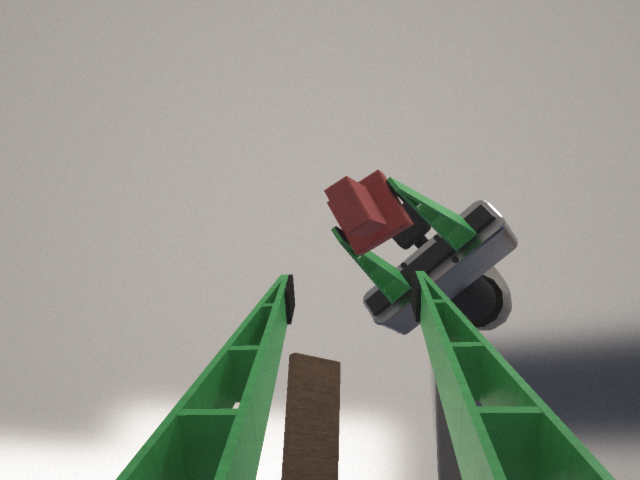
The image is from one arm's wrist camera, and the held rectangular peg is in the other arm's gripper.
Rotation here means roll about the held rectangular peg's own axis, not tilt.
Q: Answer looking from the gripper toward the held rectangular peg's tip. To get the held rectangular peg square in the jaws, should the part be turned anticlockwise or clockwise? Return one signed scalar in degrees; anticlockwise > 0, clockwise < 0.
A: -10
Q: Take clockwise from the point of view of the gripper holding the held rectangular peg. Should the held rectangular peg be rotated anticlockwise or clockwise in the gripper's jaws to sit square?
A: clockwise
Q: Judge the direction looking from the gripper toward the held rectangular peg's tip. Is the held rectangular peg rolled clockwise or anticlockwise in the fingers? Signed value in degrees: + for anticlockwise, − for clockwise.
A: 10
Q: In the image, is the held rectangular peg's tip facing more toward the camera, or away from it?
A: toward
